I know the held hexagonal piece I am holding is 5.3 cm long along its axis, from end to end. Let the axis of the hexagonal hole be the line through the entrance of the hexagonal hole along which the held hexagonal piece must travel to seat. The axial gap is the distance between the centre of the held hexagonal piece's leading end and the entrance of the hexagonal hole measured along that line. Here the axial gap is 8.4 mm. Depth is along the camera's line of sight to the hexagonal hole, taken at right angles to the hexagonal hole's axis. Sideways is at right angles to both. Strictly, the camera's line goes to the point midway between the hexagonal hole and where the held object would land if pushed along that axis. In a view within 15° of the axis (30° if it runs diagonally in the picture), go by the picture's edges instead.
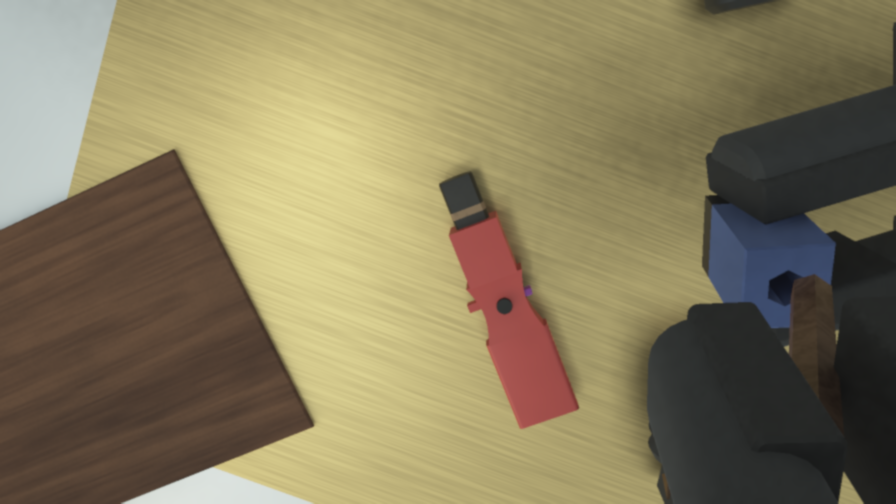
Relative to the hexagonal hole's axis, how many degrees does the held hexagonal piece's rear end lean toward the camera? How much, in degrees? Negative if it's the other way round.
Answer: 15
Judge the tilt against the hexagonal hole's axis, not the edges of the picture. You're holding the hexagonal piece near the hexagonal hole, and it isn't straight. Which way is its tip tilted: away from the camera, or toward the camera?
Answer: away
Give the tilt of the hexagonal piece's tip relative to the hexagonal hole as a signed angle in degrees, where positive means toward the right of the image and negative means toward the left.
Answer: +13°
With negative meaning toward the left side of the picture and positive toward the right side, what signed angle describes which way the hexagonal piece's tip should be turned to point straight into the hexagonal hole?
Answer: -13°
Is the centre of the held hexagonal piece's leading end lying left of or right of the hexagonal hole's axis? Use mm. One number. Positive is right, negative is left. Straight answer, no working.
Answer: 3.0
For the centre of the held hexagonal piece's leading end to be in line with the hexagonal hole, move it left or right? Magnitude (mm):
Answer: 3.0 mm left
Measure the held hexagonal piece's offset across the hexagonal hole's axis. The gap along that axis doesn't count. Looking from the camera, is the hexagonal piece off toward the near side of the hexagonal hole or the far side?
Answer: Near side
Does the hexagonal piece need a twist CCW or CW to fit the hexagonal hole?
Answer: It needs a 5° twist CCW.
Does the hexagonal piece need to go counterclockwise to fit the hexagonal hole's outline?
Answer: Yes
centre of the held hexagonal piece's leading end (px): (810, 291)
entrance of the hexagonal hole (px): (786, 288)
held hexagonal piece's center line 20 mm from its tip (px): (811, 339)
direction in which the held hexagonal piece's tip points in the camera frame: [0.40, -0.34, 0.85]
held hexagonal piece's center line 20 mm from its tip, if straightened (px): (859, 348)
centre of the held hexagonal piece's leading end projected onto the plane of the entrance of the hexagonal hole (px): (794, 271)
